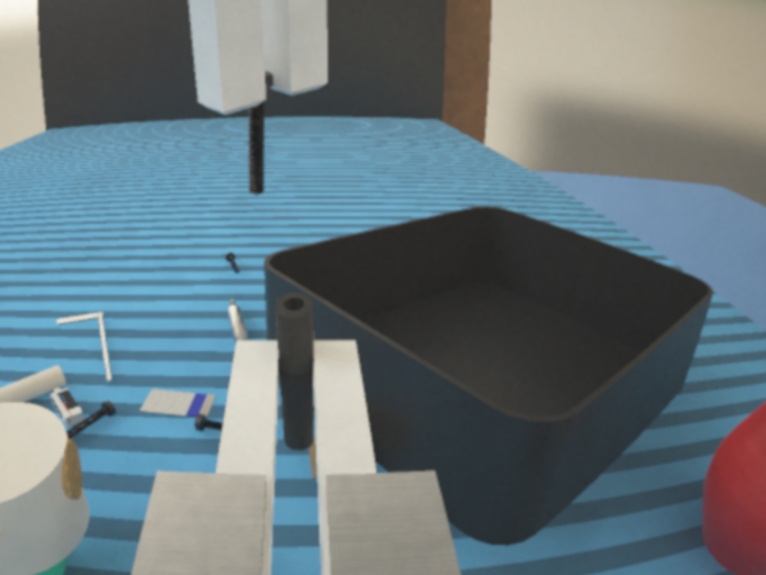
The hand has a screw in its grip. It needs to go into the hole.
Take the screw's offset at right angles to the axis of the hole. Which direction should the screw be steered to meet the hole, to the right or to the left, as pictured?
It should be steered to the right.
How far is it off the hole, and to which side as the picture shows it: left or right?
7.6 mm to the left
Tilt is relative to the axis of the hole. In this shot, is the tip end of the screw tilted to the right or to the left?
It's tilted to the left.
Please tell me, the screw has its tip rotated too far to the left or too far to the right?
Too far to the left.
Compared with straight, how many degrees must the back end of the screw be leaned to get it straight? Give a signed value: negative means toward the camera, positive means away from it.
-3°
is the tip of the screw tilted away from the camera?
no
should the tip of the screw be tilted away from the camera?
yes
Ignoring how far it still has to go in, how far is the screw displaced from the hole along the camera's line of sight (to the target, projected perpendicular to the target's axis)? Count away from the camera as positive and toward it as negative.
+18.9 mm
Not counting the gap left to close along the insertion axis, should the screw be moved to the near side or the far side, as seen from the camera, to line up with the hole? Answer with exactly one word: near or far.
near
